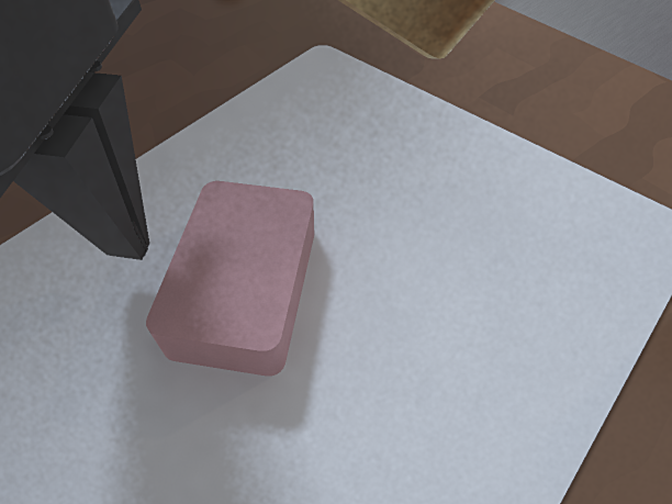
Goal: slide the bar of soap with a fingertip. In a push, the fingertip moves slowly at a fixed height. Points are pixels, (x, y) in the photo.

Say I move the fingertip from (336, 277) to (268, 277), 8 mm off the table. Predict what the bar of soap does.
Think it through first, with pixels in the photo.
In the photo, it goes mostly left.
The center of mass is at (241, 271). Projected to the push's height, it's at (242, 277).
The push's line passes through the center of mass.
Pushing left, through the center of mass, slides it with almost no turn.
Answer: It slides along with almost no turn.
